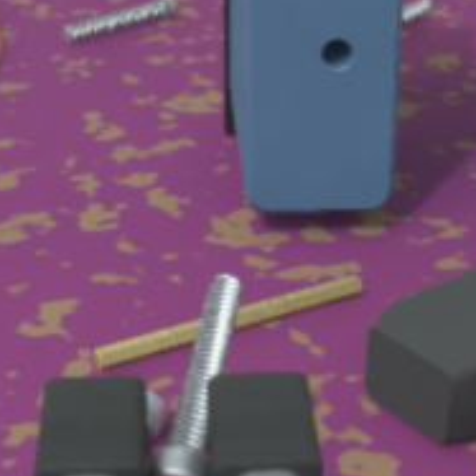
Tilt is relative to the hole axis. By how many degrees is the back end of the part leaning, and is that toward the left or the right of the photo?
13°, toward the left.
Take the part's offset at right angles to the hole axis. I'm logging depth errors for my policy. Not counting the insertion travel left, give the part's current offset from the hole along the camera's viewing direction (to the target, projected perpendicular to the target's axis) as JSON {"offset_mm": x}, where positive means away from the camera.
{"offset_mm": 1.2}
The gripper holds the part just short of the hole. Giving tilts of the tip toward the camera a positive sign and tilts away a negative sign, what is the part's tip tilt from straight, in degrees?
+6°
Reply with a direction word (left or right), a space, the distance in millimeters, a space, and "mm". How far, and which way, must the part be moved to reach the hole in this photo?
right 21.9 mm
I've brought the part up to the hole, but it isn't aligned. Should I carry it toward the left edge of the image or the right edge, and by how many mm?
The right edge, 21.9 mm
